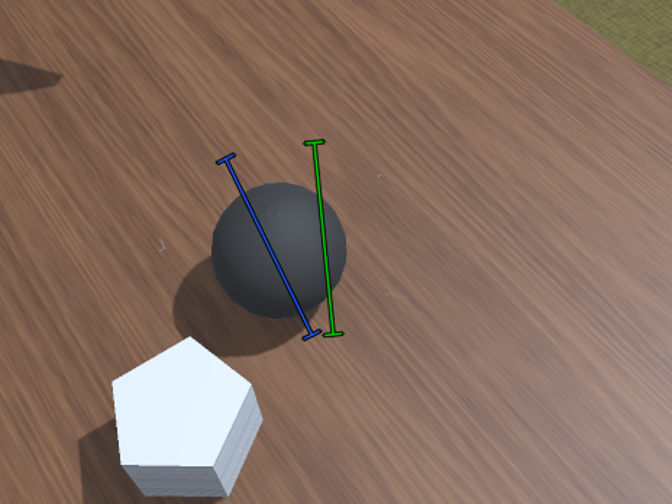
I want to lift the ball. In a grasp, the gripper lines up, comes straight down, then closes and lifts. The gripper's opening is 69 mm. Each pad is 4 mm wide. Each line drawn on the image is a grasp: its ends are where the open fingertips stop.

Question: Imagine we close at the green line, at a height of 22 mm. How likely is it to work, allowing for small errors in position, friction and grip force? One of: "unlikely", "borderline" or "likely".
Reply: unlikely
